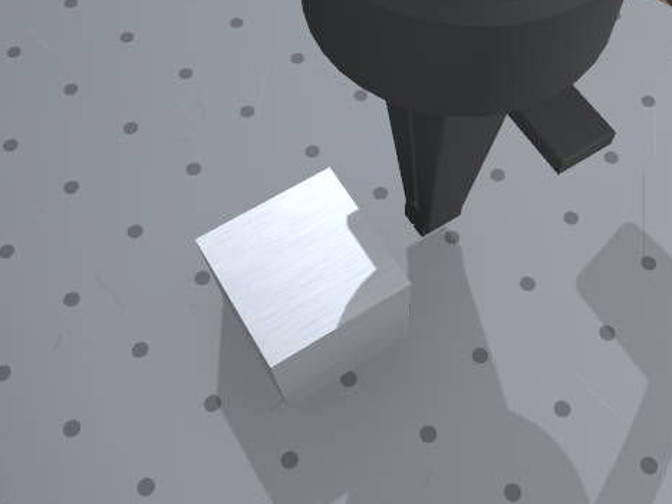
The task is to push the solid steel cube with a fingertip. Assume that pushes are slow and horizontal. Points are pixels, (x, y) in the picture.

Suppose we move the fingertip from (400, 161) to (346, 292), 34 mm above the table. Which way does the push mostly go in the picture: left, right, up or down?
down

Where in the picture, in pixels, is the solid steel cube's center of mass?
(308, 290)

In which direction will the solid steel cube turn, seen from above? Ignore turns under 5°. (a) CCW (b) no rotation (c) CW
c
